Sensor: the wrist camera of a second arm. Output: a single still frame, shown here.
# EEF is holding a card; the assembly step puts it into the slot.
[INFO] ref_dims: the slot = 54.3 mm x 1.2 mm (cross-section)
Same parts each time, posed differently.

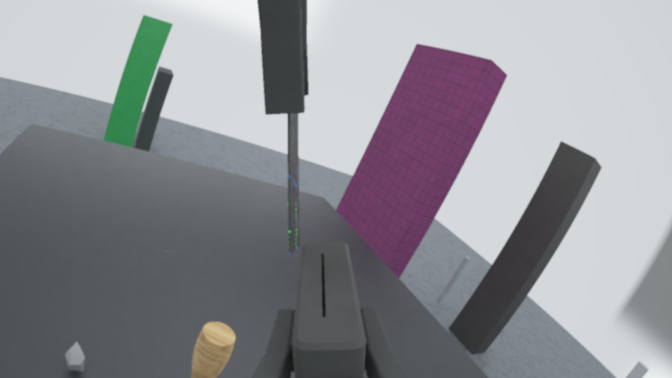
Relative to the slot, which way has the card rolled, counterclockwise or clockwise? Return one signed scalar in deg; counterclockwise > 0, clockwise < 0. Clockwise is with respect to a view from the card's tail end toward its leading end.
0
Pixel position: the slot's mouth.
(323, 280)

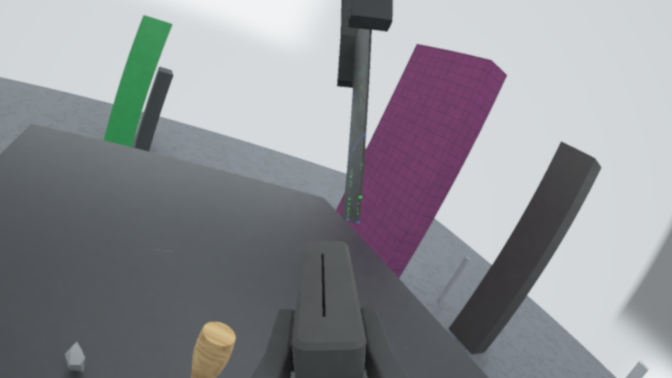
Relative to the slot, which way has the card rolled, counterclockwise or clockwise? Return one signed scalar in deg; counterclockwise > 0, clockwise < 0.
0
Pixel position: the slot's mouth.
(323, 280)

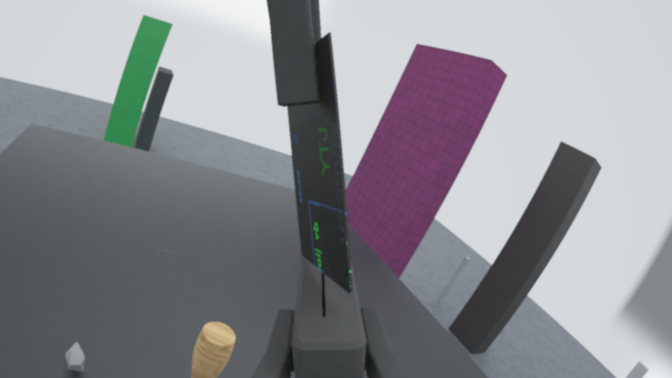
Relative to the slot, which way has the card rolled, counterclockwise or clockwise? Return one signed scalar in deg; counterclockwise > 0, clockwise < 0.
21
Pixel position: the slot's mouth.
(323, 280)

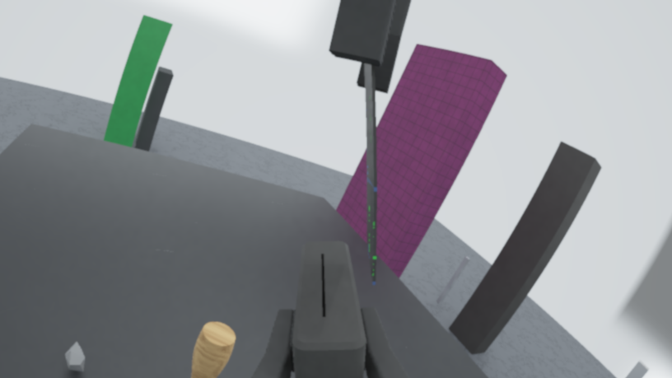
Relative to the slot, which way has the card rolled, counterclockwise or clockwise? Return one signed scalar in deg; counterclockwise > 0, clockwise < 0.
-5
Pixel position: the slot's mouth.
(323, 280)

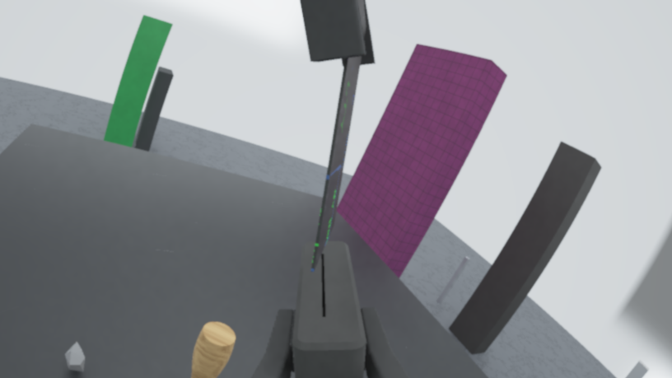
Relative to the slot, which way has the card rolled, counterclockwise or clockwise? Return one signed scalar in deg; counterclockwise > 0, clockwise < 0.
-9
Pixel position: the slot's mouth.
(323, 280)

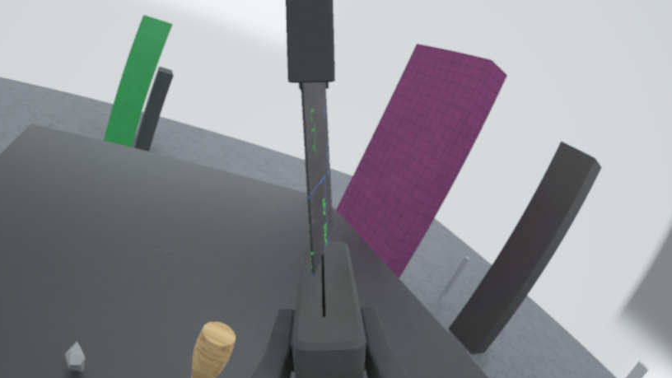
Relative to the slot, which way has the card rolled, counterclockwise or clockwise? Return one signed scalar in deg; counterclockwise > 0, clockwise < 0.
-9
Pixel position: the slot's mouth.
(323, 280)

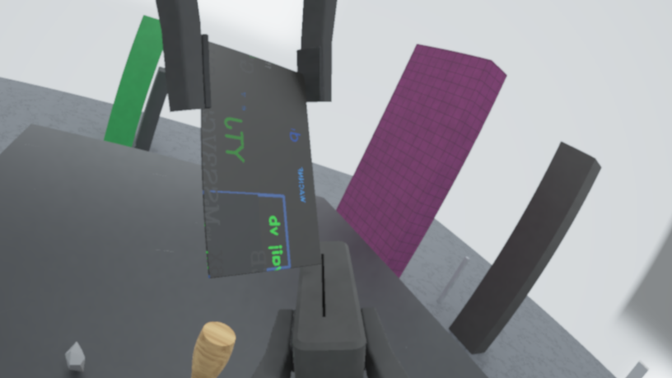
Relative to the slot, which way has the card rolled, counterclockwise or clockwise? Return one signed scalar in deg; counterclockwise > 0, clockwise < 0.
-41
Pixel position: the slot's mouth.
(323, 280)

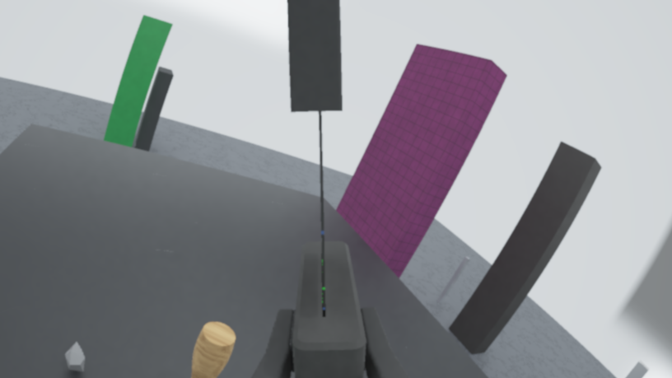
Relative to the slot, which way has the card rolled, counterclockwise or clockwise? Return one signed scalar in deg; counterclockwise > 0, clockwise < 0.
0
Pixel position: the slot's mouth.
(323, 280)
